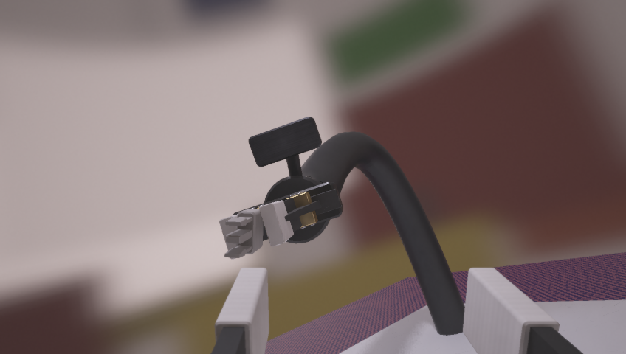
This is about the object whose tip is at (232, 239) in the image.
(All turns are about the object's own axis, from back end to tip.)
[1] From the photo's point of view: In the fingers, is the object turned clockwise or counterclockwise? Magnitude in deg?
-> clockwise, 20°

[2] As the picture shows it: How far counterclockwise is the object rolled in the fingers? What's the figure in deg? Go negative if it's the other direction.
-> -20

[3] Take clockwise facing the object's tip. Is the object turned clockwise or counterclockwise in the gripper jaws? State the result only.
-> clockwise

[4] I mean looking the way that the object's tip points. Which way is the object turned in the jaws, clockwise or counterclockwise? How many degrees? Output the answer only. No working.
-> counterclockwise, 20°
